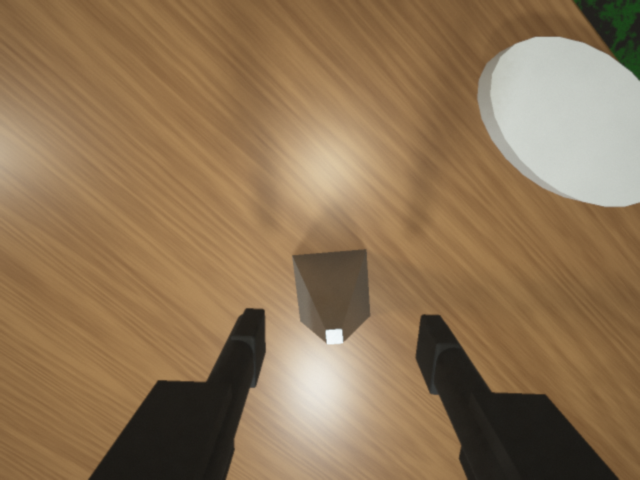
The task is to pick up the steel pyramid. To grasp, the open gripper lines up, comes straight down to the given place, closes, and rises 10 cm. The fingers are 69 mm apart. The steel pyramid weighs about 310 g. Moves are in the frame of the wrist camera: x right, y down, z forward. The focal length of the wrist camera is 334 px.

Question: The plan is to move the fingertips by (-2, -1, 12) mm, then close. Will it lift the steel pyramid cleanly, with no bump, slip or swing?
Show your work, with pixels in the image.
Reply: Open fingertips: (265, 322) and (406, 327)
Their height above the table: 38 mm
Way in: clear.
The fingers overlap it by 15 mm from their tips.
Width at the pads: 18 mm
Once gripped, the pads press on it about 20° from head-on.
Weight: about 310 g
Center of mass: (332, 298), 1 mm horizontally from the middle of where it's gripped
The pads can hold that.
Answer: Yes

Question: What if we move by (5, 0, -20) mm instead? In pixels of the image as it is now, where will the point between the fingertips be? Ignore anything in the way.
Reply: (356, 348)

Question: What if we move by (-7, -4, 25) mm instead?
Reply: (325, 314)

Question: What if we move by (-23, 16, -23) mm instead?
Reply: (285, 392)

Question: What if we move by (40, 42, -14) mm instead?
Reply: (440, 446)

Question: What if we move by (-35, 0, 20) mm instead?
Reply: (270, 324)

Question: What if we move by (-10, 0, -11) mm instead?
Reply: (320, 342)

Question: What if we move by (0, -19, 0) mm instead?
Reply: (341, 293)

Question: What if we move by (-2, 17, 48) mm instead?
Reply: (332, 339)
